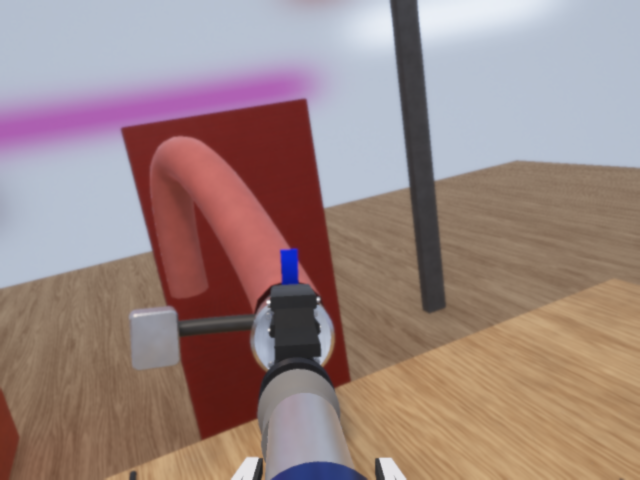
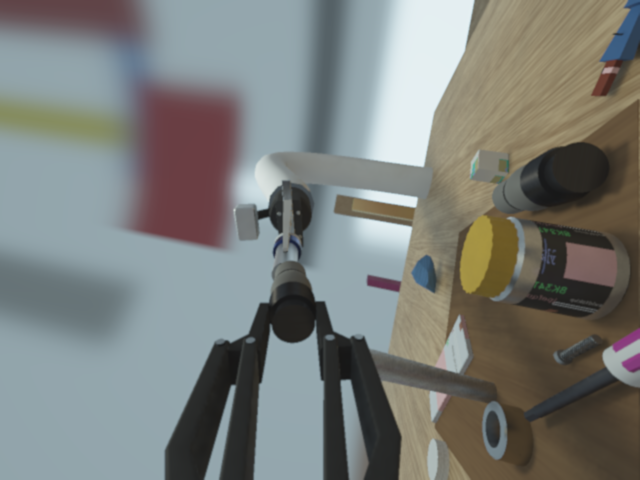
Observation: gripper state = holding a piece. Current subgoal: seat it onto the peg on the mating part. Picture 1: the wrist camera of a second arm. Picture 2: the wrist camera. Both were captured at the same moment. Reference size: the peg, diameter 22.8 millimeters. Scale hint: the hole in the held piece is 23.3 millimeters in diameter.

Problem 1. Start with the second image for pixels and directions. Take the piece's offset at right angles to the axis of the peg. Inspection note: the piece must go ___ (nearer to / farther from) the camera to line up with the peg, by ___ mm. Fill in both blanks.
Farther from, 1.1 mm

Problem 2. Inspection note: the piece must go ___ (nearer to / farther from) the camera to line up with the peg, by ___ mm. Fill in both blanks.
Farther from, 1.1 mm

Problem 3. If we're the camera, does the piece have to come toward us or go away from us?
away from us

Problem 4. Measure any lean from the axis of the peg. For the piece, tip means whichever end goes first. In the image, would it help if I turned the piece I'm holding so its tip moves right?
Yes

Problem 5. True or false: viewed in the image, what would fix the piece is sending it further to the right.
False

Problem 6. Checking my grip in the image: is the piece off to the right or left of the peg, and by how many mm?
Right, 5.2 mm

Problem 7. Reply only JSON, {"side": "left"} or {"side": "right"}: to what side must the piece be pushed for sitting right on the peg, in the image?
{"side": "left"}
